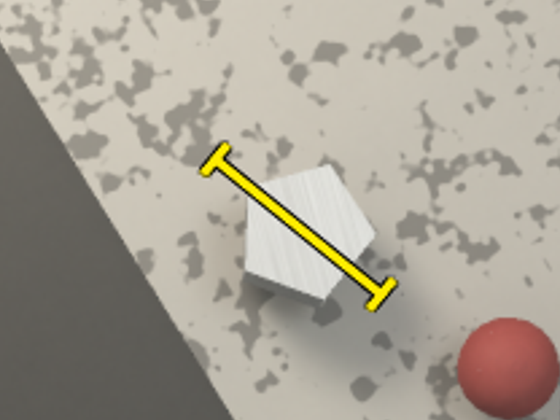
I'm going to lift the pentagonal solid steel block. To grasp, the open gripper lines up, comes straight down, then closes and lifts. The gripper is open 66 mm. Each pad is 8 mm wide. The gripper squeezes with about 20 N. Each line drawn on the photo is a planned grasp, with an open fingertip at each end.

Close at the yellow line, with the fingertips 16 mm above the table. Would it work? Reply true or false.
true
